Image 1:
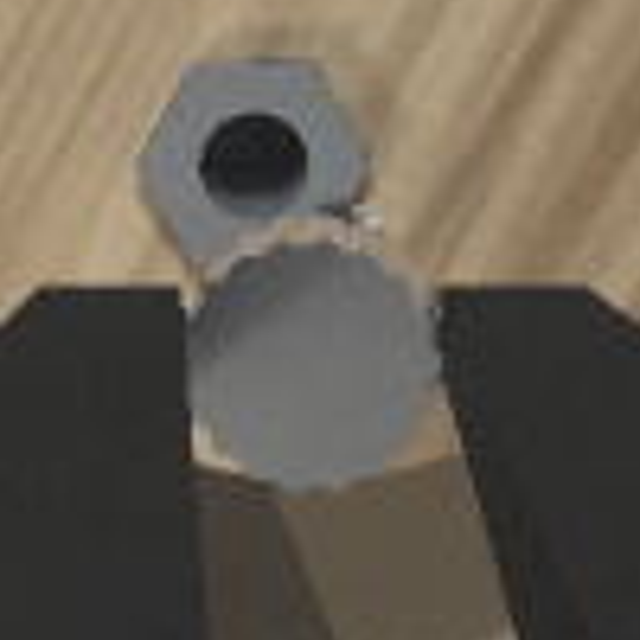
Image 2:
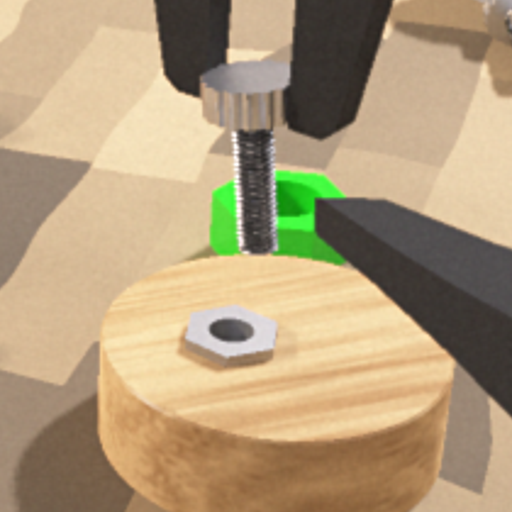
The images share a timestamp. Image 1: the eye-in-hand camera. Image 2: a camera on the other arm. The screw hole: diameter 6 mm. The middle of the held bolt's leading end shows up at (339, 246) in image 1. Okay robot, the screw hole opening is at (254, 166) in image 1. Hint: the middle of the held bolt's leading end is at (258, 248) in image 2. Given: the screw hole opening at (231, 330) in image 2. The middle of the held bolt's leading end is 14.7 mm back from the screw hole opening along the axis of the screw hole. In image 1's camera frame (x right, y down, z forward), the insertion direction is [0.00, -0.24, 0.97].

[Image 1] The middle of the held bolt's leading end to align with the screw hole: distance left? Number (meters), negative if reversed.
0.0039
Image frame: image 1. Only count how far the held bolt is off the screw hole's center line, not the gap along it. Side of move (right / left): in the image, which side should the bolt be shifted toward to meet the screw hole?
Left
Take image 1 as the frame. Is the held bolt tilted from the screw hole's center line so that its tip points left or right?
Right
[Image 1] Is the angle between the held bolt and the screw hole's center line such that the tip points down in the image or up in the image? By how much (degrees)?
0.0 deg
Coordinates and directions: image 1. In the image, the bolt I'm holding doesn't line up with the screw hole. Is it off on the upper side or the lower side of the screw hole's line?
lower
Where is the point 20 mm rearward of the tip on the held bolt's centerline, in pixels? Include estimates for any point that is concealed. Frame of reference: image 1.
(314, 347)
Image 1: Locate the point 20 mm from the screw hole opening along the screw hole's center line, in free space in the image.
(267, 252)
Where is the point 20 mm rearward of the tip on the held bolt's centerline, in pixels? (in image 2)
(252, 102)
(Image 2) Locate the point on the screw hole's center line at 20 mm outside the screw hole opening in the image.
(239, 199)
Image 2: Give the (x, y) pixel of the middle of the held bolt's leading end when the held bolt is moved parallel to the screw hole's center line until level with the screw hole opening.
(251, 344)
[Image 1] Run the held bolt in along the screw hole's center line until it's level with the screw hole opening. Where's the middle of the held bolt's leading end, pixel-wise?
(325, 183)
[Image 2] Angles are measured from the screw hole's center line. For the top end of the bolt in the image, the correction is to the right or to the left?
right
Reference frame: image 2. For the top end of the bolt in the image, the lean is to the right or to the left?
left
